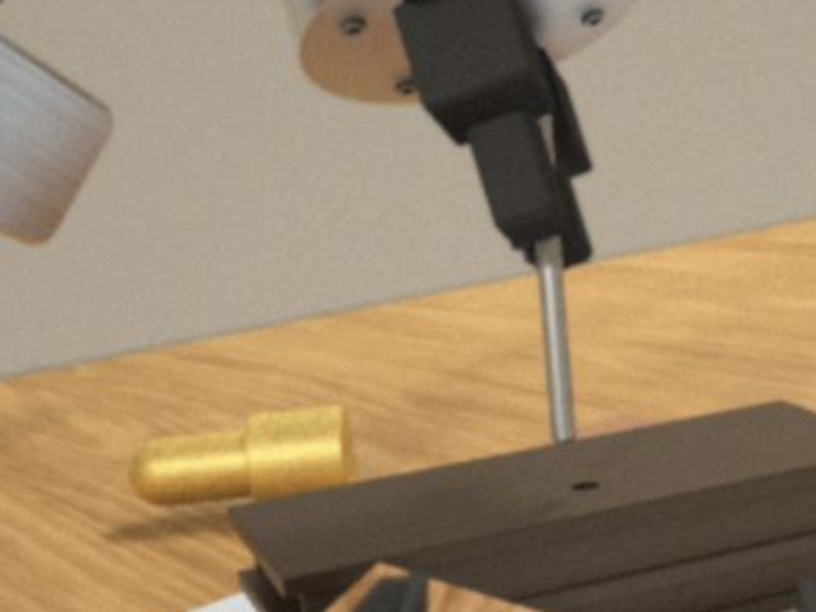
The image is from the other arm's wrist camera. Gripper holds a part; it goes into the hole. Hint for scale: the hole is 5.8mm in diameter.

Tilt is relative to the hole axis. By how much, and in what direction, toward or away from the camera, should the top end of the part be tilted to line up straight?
8° toward the camera
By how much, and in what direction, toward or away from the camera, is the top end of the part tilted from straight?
8° away from the camera
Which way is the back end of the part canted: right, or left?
It's canted right.
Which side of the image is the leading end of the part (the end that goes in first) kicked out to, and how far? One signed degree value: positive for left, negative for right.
2°
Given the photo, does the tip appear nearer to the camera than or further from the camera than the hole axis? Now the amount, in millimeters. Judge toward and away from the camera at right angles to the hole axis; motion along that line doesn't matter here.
2 mm nearer
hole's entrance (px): (585, 486)
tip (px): (564, 442)
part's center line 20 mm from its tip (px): (555, 340)
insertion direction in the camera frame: [0.09, 0.96, 0.27]
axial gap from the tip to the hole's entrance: 10 mm
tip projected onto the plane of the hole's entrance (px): (569, 490)
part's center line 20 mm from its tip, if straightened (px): (553, 342)
